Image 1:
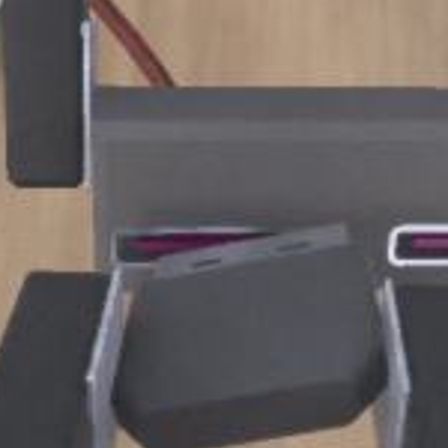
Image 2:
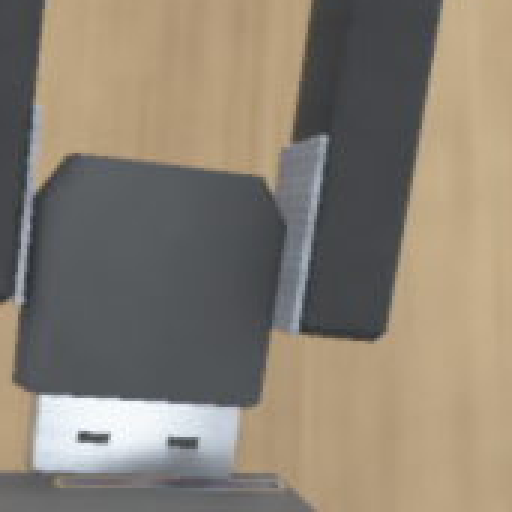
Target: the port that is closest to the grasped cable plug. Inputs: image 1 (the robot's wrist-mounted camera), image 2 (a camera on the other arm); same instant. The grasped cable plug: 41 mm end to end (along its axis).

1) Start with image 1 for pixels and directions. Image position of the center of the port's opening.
[215, 247]
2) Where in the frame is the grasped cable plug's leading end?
[254, 251]
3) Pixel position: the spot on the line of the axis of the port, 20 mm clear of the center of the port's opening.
[222, 318]
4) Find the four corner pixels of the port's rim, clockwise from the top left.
[116, 233], [313, 232], [311, 260], [117, 262]
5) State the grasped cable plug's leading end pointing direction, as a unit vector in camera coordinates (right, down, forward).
[0.01, -0.45, 0.89]
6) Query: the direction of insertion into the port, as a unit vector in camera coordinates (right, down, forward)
[-0.09, -0.46, 0.88]
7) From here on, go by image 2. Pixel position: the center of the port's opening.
[169, 483]
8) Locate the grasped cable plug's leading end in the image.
[128, 473]
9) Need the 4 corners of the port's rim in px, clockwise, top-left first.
[60, 479], [273, 480], [281, 488], [62, 486]
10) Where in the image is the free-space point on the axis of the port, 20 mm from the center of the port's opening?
[174, 338]
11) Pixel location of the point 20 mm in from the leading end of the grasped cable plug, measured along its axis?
[146, 328]
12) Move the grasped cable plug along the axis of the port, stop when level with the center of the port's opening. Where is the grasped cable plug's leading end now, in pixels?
[127, 483]
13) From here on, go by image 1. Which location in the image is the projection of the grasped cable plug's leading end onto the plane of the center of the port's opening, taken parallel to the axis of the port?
[253, 246]
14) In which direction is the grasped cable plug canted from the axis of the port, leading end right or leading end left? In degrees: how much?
5° right
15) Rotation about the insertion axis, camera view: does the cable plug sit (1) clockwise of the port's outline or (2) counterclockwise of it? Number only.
2
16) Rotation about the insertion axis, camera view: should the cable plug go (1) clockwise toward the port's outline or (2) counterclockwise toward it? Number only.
1
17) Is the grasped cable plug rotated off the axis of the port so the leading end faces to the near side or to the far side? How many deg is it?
1° to the far side
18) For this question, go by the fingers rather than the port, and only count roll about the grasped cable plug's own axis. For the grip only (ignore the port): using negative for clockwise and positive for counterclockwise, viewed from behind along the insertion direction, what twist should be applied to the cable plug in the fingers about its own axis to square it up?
-14°
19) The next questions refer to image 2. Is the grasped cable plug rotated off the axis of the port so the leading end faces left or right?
left
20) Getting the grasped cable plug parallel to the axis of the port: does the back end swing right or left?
left
